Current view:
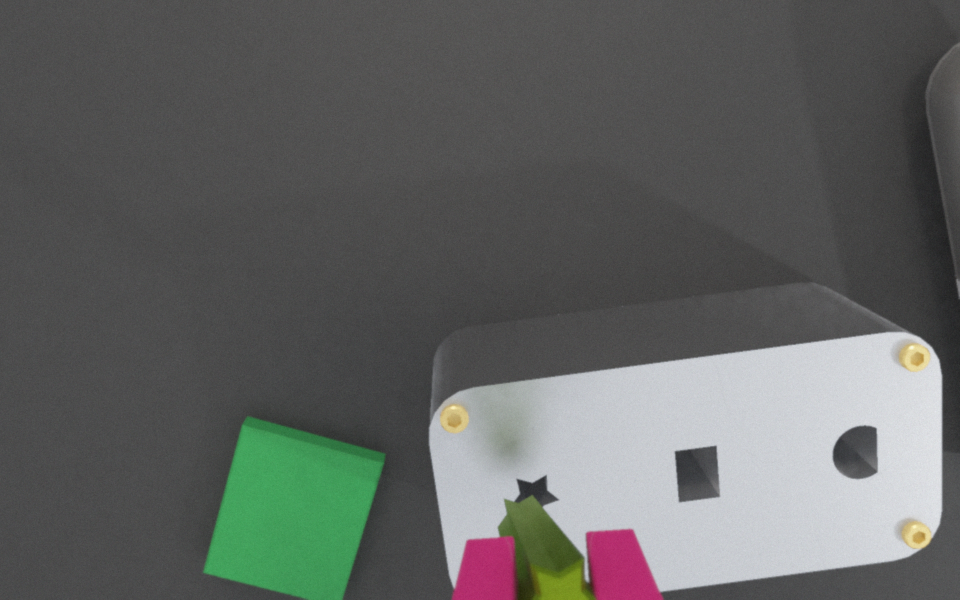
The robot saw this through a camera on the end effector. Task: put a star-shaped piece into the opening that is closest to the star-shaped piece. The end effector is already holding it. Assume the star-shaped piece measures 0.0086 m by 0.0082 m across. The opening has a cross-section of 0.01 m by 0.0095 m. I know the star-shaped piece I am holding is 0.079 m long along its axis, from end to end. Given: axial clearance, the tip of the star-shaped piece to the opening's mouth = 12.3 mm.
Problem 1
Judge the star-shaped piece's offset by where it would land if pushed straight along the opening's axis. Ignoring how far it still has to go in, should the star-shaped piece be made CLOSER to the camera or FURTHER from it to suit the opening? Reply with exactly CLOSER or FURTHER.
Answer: FURTHER
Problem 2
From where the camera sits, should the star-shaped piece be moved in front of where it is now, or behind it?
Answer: behind
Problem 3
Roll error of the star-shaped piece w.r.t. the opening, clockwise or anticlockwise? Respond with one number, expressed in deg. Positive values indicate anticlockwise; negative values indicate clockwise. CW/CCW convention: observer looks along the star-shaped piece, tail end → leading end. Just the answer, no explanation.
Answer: -2.1
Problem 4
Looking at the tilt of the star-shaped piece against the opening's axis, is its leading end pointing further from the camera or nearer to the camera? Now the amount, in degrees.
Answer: 21.9° further
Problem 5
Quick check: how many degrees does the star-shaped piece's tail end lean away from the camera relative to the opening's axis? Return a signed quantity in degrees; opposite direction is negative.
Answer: -21.9
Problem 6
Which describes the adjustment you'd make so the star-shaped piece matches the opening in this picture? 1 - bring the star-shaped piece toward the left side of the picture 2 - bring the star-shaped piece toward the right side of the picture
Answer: 2
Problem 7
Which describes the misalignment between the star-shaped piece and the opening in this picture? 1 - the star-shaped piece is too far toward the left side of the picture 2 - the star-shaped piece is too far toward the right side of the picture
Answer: 1
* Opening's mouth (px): (534, 495)
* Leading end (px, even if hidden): (519, 516)
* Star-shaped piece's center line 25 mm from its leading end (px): (527, 532)
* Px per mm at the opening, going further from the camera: 4.6
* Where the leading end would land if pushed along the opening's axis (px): (515, 487)
